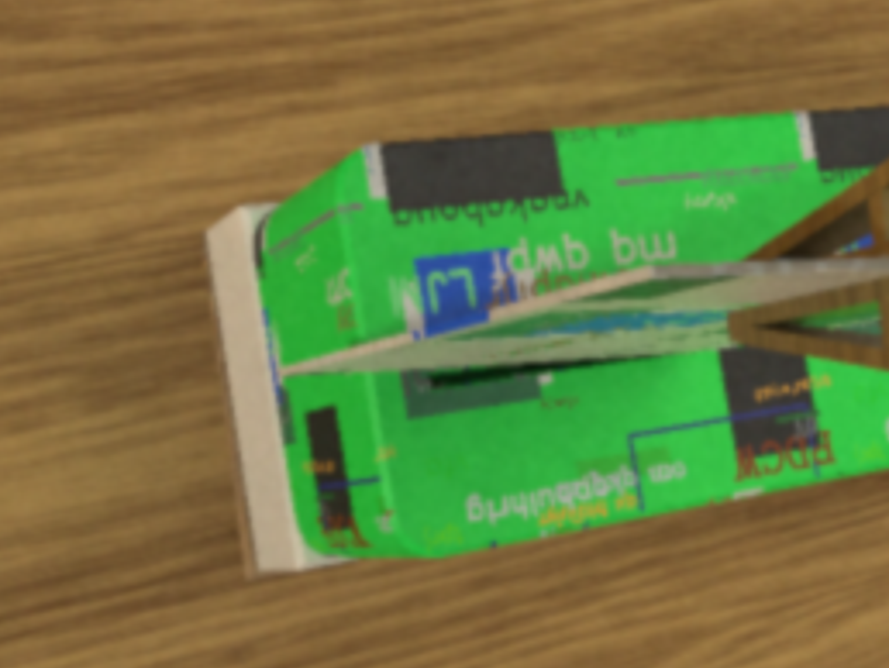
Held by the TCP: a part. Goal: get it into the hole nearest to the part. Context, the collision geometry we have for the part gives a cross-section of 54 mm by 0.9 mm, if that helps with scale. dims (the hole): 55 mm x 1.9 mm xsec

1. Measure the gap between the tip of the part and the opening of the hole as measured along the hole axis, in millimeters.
1 mm

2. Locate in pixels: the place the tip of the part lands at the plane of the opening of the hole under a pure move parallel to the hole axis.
(491, 361)

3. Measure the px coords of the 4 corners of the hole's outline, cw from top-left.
(433, 373), (806, 319), (808, 333), (435, 389)

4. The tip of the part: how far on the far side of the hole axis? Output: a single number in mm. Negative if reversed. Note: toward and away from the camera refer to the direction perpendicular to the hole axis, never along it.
-19

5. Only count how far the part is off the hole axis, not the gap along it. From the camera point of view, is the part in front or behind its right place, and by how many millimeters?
In front, 19 mm

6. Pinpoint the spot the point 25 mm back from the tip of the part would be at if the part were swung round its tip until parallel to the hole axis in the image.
(591, 333)

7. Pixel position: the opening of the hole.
(632, 352)

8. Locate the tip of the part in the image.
(496, 360)

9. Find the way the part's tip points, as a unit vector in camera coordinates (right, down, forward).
[-0.43, 0.10, 0.90]

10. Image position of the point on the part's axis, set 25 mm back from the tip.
(591, 340)

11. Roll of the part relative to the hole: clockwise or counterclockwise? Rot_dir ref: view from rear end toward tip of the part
Clockwise

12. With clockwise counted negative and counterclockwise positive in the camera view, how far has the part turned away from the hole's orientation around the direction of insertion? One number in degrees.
-4.3°

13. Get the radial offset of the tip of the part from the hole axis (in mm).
19 mm
